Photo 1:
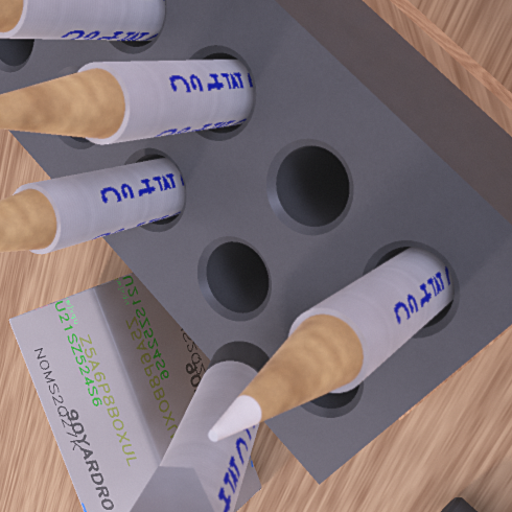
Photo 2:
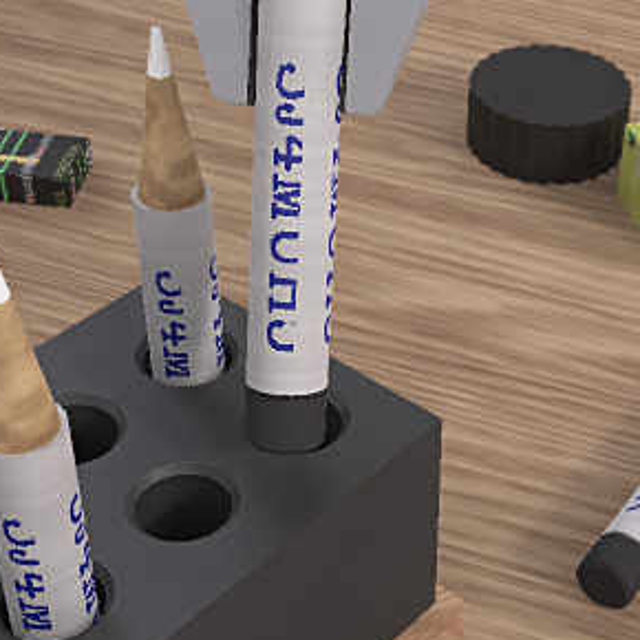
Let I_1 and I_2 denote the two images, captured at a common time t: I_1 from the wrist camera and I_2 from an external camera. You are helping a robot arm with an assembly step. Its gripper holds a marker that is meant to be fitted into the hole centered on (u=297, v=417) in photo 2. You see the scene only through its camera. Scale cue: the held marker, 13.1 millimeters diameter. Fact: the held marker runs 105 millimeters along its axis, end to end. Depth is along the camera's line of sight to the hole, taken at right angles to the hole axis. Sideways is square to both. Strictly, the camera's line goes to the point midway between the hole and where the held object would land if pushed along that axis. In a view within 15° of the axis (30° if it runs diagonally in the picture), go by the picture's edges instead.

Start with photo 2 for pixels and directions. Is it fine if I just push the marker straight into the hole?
Not yet. Swing the marker's tail end 4.7° left and 21.3° toward the camera, pivoting on its leading end. Move the marker 2.4 mm right and 14.2 mm away from the camera. Then guide it straight in.
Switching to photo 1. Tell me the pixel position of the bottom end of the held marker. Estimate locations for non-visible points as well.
[242, 368]
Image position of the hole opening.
[320, 375]
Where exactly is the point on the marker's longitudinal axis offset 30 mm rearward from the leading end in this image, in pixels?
[212, 445]
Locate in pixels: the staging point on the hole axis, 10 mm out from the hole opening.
[298, 393]
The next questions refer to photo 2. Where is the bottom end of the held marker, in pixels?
[284, 442]
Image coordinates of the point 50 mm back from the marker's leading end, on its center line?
[296, 141]
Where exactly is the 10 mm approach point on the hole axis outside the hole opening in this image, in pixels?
[295, 373]
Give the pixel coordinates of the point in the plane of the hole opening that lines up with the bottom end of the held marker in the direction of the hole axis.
[285, 474]
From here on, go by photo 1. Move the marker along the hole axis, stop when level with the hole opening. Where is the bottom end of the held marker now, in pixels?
[260, 356]
